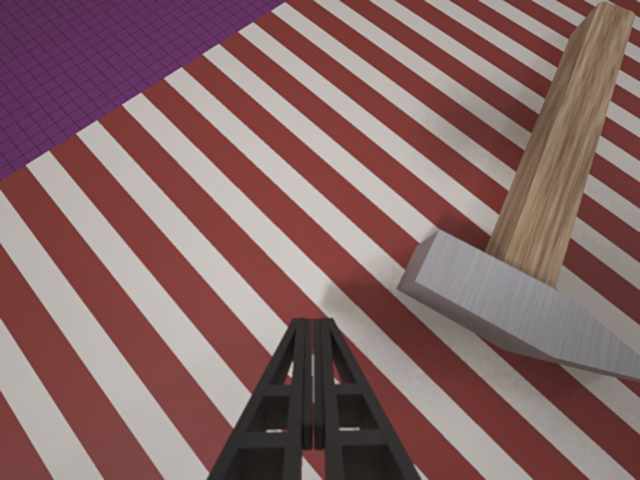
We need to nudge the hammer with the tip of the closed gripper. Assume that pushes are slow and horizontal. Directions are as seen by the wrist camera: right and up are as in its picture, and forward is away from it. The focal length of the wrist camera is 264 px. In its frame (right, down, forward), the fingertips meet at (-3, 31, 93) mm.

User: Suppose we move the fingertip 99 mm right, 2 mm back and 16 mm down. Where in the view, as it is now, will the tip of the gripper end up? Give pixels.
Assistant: (598, 377)

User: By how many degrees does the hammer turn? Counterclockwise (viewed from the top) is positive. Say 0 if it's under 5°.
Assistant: 0

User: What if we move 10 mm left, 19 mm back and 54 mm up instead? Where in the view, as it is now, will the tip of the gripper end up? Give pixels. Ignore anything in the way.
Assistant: (274, 160)

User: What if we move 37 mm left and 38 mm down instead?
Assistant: (208, 436)
